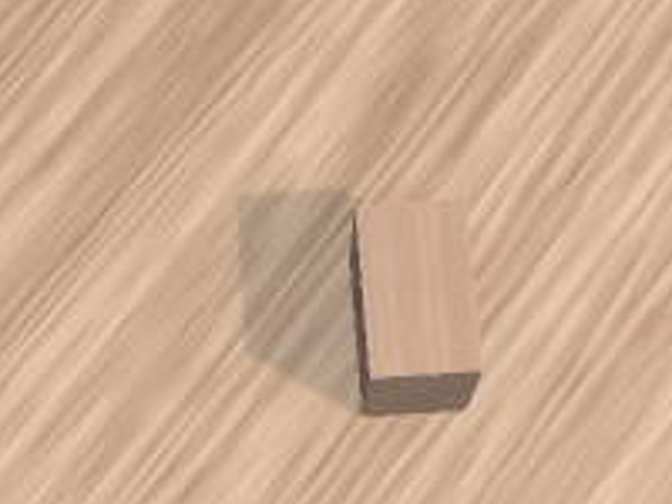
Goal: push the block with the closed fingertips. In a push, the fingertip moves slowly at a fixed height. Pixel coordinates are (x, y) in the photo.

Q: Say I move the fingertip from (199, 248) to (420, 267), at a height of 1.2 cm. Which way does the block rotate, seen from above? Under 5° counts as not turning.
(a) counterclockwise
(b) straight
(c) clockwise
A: c
